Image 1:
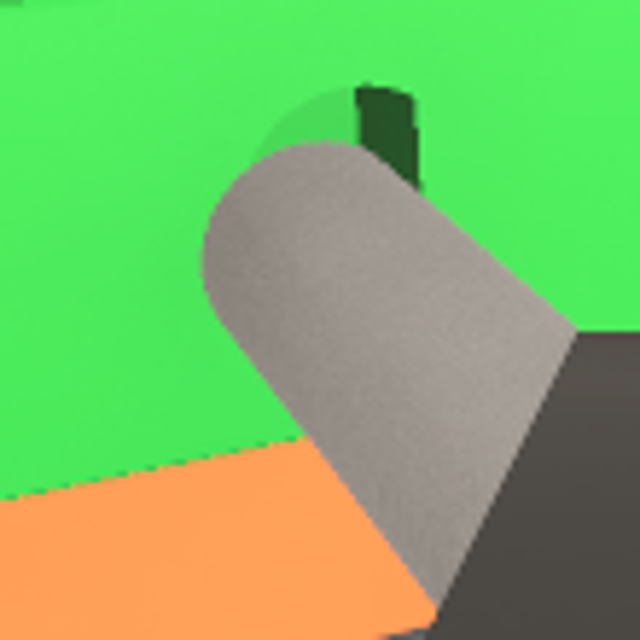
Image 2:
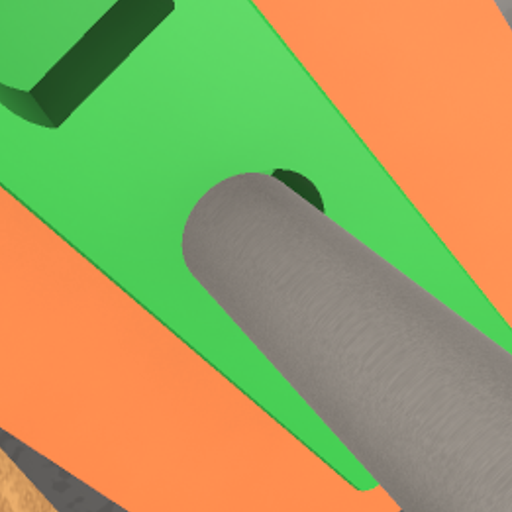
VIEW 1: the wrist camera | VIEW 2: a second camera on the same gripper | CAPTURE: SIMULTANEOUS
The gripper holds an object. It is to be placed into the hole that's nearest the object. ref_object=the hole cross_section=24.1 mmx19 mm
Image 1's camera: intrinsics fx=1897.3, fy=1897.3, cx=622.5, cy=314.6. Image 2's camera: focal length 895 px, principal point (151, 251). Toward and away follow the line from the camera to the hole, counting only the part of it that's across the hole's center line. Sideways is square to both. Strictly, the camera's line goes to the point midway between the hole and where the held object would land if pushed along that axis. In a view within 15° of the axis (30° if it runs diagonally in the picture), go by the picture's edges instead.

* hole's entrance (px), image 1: (356, 197)
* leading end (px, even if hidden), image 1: (312, 249)
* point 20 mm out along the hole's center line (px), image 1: (418, 268)
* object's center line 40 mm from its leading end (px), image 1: (456, 402)
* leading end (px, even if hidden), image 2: (238, 230)
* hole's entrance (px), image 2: (267, 228)
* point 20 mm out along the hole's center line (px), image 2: (317, 275)
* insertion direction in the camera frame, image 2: [-0.32, -0.42, 0.85]
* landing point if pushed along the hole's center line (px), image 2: (234, 226)
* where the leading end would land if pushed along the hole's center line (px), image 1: (307, 243)
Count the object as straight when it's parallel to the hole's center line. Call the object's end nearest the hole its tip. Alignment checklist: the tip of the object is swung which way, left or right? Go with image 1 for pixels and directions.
left
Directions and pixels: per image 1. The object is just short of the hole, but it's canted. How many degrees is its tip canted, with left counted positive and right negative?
+2°
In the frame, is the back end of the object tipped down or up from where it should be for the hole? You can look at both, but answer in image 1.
up
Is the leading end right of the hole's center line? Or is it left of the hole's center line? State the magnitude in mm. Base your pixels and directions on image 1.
left, 5.5 mm
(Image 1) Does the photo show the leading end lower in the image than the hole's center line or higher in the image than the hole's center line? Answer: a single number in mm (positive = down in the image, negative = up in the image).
4.2
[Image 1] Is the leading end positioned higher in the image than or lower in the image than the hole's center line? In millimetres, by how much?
lower, 4.2 mm
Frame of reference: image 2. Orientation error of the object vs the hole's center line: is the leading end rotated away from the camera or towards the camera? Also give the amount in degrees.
towards, 2 degrees
